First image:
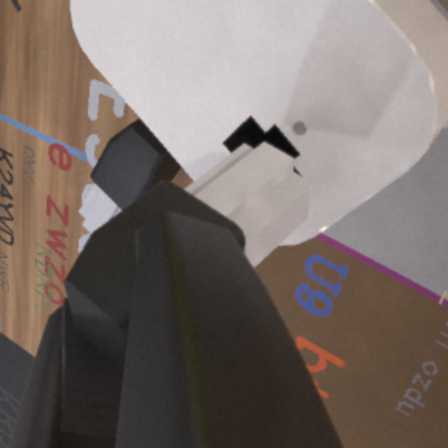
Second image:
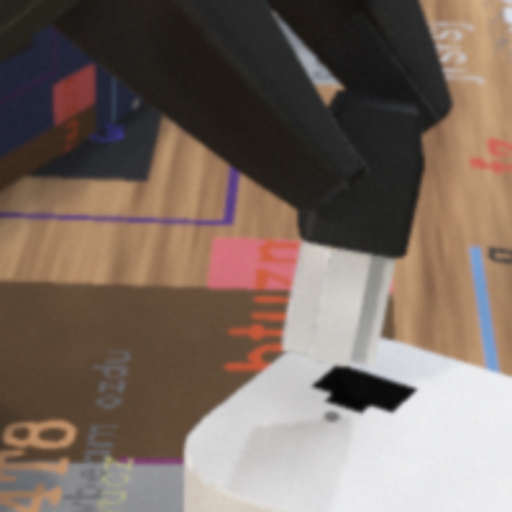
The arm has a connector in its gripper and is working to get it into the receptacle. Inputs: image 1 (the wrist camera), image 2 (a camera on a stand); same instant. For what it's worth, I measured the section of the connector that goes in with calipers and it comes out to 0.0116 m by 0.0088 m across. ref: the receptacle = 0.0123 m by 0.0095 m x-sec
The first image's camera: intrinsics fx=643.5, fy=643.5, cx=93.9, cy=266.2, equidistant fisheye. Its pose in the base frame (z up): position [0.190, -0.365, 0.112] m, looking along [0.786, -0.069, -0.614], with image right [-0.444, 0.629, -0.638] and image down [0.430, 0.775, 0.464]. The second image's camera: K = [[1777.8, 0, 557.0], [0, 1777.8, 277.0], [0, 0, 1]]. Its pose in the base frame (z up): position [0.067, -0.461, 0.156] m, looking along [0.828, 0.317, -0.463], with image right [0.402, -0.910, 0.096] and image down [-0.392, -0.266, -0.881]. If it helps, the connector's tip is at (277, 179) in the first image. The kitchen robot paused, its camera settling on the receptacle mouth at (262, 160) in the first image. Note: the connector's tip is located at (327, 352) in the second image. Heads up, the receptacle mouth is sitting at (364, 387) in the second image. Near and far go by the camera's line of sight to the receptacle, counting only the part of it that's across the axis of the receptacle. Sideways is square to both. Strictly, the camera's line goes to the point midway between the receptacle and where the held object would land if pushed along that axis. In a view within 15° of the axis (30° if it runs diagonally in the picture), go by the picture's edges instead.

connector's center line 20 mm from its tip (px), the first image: (176, 263)
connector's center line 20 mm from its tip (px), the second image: (357, 201)
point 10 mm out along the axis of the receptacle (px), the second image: (368, 321)
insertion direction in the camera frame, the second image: [-0.10, 0.88, 0.46]
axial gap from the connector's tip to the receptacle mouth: 6.3 mm
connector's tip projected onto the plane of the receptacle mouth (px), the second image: (325, 394)
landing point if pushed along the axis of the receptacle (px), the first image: (295, 164)
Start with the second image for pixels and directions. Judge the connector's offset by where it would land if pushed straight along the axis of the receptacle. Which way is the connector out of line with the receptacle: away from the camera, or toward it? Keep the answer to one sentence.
It is out of line toward the camera.
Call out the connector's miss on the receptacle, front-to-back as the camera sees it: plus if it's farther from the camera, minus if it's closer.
-2.0 mm
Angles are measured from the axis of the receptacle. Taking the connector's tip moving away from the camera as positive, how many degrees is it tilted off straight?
-16°
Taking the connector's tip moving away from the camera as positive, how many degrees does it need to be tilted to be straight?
16°
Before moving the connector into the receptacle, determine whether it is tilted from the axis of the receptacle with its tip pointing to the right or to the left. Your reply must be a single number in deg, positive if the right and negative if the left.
-8
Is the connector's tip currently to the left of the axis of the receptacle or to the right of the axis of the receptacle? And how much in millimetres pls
5.0 mm left
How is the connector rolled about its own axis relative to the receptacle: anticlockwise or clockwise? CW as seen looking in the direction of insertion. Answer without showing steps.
anticlockwise
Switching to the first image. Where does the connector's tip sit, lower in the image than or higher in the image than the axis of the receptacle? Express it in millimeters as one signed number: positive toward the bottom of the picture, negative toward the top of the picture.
3.4
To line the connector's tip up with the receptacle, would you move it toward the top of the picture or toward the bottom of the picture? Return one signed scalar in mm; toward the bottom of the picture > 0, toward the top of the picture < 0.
-3.4
